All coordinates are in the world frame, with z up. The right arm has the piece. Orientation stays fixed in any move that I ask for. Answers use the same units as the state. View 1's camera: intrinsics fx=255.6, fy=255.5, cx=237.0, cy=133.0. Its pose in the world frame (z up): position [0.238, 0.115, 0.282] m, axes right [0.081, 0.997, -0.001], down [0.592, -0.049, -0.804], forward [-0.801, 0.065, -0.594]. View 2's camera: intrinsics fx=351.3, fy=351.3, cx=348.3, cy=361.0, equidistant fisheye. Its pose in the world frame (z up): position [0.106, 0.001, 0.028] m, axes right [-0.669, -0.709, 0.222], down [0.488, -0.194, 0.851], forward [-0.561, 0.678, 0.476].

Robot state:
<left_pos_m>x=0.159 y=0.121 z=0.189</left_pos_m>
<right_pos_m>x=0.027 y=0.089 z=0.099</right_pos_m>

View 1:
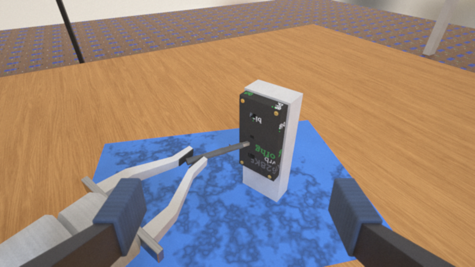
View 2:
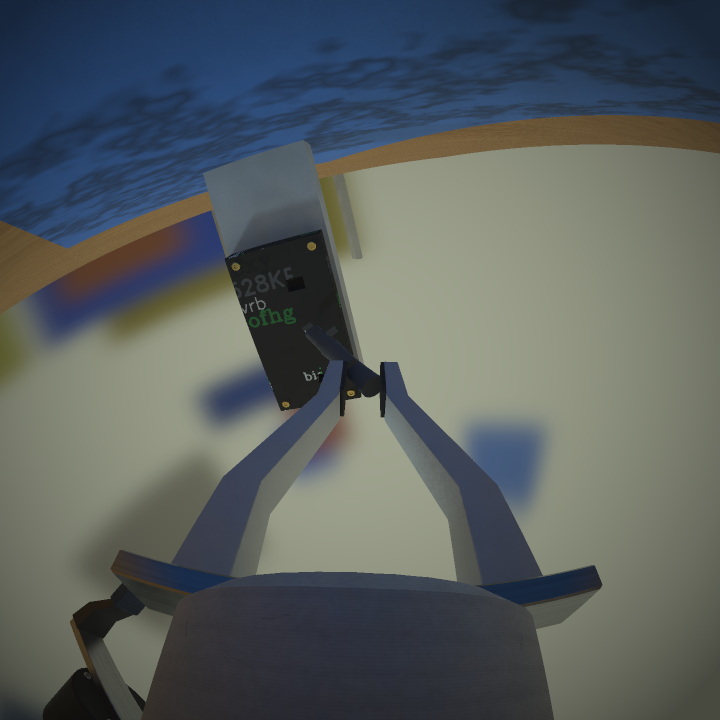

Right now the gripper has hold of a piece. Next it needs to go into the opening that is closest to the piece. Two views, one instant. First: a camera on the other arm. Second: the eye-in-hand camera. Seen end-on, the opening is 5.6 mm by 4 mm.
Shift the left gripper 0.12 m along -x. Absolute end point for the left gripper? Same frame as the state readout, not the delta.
x=0.039 y=0.121 z=0.189
